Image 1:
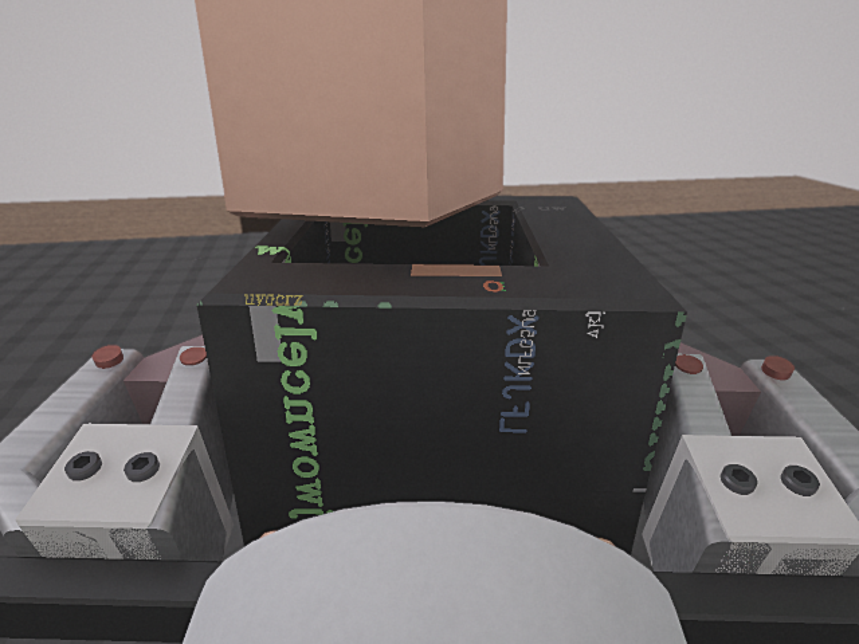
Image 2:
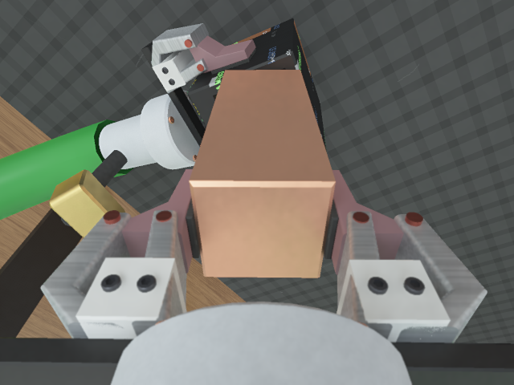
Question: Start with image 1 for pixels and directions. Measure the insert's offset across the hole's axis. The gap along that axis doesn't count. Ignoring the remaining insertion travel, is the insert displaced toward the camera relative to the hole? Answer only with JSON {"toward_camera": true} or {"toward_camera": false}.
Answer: {"toward_camera": false}

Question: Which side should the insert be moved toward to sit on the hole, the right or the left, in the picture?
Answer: right

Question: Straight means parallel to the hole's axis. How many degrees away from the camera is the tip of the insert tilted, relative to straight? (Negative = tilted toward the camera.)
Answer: -6°

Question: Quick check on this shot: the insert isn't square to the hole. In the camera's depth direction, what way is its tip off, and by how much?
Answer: Toward the camera, 6°

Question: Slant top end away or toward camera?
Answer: toward
